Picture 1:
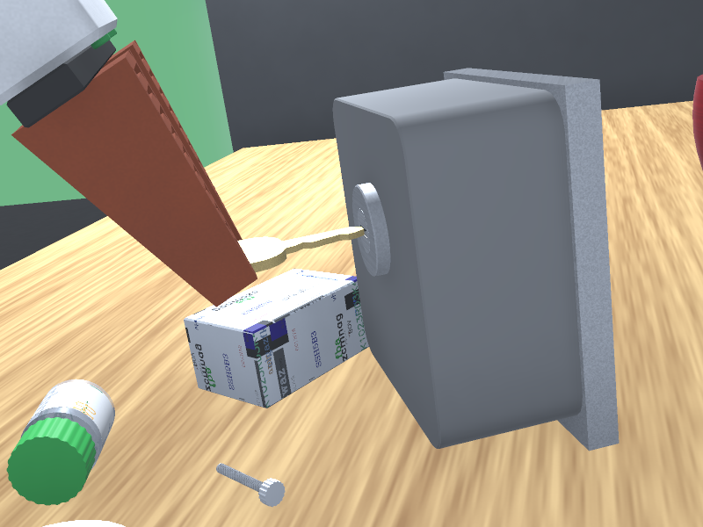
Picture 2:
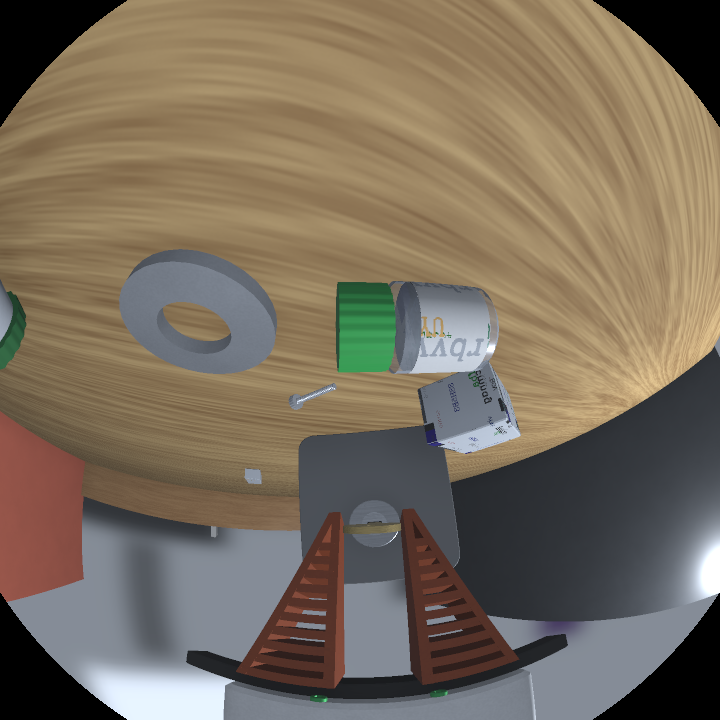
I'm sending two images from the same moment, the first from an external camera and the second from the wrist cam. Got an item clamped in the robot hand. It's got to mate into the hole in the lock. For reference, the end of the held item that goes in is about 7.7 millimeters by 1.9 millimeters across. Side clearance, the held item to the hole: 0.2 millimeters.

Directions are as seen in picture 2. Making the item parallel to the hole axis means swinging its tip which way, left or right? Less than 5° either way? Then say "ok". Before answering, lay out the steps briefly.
Tip at (374, 523)
30 mm back along its center line: (372, 527)
If it were straight, that would be at (375, 527)
The difference has a component of 2.5 px left
At about 2.27 px/mm, that's 2.5 / 2.27 = 1.1 mm
Its back end leans asin(1.1 / 30) = 2° that way, so its tip points right
Answer: ok
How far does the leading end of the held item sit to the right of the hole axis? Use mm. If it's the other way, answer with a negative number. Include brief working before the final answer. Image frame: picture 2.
Tip at (374, 523), hole at (374, 523)
Gap along the axis ≈ 0.2 mm
Pushed straight in, it lands at (374, 523)
Its miss has a component of 0.1 px left
Scale that way ≈ 1.82 px/mm
Offset = 0.1 / 1.82 = 0.1 mm
Answer: -0.1
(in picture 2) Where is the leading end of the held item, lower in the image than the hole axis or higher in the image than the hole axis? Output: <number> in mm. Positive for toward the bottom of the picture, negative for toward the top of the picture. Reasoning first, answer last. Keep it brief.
Tip at (374, 523), hole at (374, 523)
Gap along the axis ≈ 0.2 mm
Pushed straight in, it lands at (374, 523)
Its miss has a component of 0.2 px toward the bottom of the picture
Scale that way ≈ 1.71 px/mm
Offset = 0.2 / 1.71 = 0.1 mm
Answer: 0.1
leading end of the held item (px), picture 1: (363, 230)
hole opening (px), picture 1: (363, 231)
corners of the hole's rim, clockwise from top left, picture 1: (360, 224), (366, 230), (367, 238), (361, 232)
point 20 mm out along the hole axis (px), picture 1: (298, 243)
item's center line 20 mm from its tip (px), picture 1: (298, 244)
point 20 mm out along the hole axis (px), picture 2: (374, 525)
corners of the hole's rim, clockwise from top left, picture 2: (366, 522), (381, 520), (382, 525), (367, 526)
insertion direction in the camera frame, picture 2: [0.04, 0.53, 0.85]
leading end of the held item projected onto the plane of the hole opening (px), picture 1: (363, 230)
